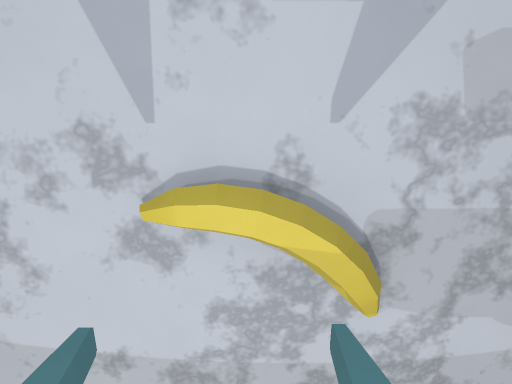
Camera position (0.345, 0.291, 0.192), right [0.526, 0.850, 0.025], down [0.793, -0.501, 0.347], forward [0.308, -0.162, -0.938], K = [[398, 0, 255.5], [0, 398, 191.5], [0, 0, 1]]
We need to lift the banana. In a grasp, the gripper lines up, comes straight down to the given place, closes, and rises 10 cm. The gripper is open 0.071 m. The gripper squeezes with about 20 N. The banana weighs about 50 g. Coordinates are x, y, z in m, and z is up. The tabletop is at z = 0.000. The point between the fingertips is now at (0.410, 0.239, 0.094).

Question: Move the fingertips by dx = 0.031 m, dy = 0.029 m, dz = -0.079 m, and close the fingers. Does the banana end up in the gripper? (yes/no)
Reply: no

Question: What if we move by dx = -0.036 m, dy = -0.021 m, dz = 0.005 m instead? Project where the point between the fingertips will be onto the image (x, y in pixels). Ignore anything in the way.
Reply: (71, 293)

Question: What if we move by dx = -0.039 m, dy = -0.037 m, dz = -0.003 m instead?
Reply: (35, 295)

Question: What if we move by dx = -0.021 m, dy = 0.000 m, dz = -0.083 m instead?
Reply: (202, 188)
